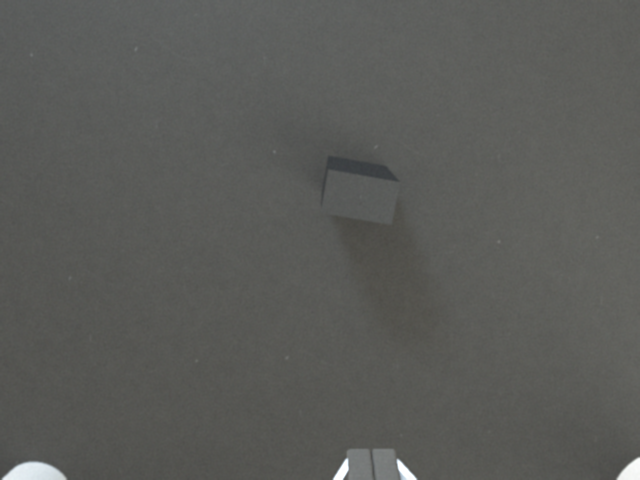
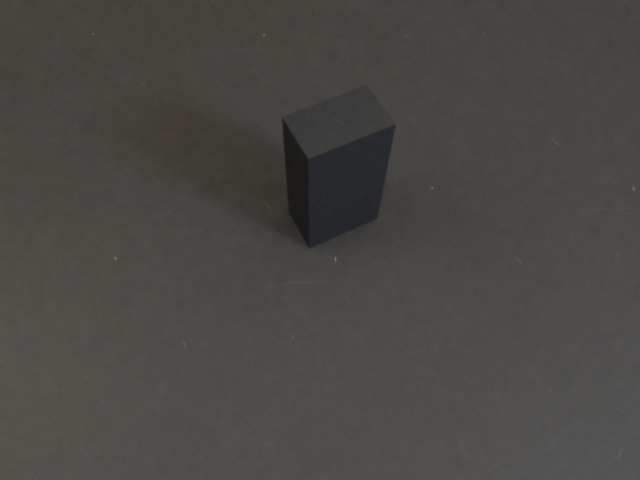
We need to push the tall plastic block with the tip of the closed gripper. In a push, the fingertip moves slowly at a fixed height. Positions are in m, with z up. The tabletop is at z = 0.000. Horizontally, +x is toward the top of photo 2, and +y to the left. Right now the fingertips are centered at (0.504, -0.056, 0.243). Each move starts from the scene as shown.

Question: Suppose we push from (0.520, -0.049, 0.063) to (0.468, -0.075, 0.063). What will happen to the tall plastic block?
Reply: It starts to tip over.

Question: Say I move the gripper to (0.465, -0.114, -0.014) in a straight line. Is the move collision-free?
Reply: No.
